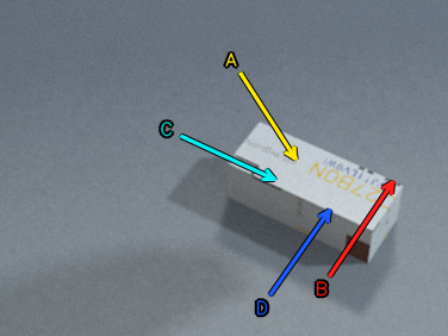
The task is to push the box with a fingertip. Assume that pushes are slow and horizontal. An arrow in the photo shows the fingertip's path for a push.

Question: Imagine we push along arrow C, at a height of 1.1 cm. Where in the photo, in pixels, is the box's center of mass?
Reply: [312, 191]

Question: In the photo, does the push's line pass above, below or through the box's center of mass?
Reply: Through it

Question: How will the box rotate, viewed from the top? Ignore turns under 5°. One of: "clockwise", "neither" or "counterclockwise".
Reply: neither
